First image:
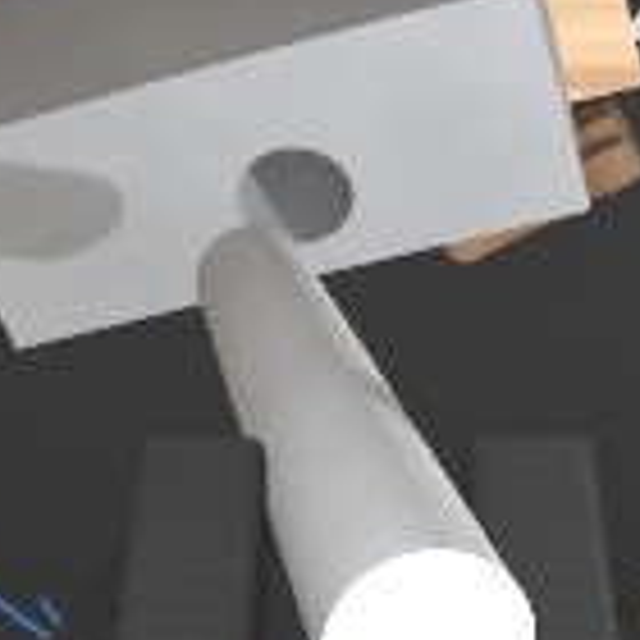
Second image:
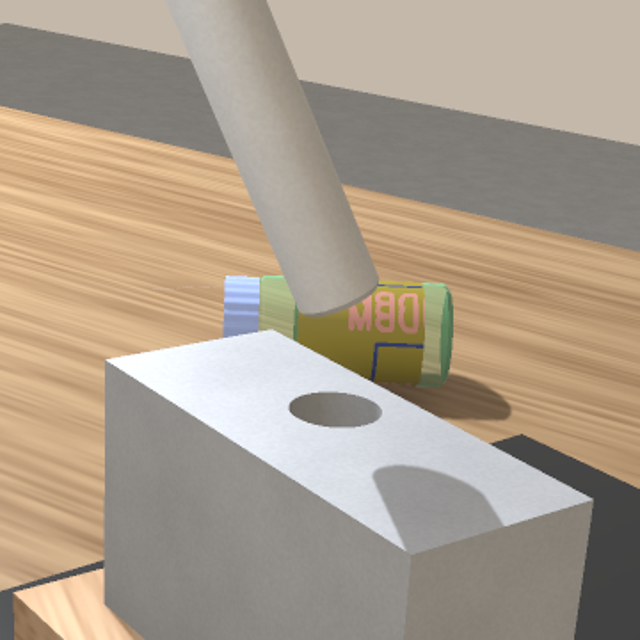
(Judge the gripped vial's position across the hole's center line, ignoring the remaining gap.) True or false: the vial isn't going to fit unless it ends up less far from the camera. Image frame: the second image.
False
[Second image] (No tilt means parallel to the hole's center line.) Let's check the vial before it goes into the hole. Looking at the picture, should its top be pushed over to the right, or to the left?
Right
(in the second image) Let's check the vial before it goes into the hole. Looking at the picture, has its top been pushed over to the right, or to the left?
Left
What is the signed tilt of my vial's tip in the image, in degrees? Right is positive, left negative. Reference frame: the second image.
25.6°
